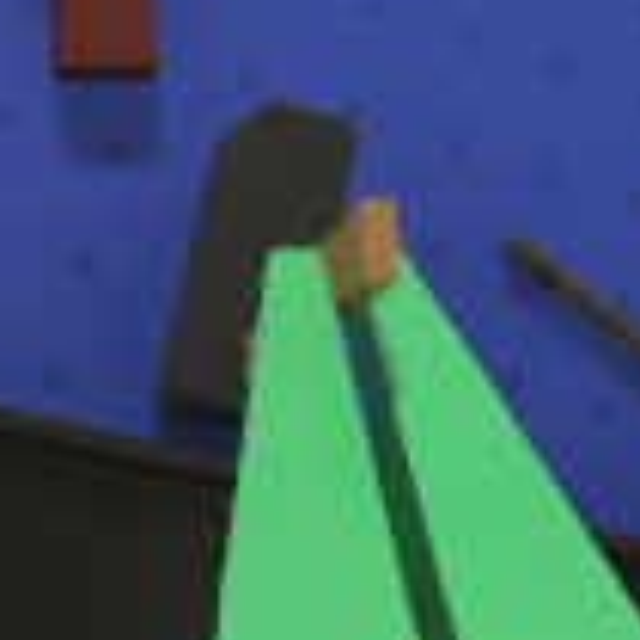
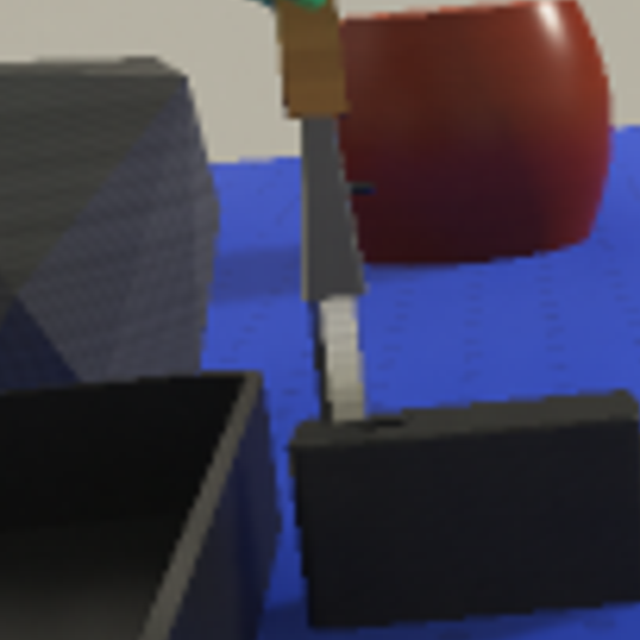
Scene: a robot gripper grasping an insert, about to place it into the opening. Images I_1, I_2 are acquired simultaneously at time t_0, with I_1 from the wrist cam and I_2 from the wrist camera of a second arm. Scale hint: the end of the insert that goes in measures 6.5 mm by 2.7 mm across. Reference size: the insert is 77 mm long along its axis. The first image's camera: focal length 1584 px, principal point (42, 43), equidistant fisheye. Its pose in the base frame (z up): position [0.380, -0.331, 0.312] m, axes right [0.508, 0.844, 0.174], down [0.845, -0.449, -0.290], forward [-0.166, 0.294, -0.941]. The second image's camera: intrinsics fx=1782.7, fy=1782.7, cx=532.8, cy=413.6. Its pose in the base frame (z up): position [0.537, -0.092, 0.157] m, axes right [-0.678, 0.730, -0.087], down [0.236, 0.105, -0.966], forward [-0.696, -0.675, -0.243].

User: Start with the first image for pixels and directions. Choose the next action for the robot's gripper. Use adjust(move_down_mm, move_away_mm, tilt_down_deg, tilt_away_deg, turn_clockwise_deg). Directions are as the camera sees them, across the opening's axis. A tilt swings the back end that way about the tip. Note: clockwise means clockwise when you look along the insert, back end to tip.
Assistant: adjust(-3.5, 2.5, 5, 8, 15)
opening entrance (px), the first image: (262, 328)
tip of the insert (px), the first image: (256, 358)
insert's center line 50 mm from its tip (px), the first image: (325, 292)
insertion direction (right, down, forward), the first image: [-0.17, 0.29, 0.94]
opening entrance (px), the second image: (382, 424)
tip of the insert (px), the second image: (347, 420)
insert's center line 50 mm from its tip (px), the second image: (306, 23)
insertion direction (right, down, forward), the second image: [0.09, 0.97, 0.24]
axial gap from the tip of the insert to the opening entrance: 0.08 cm
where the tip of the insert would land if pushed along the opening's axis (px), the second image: (348, 427)
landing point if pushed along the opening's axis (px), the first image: (255, 358)
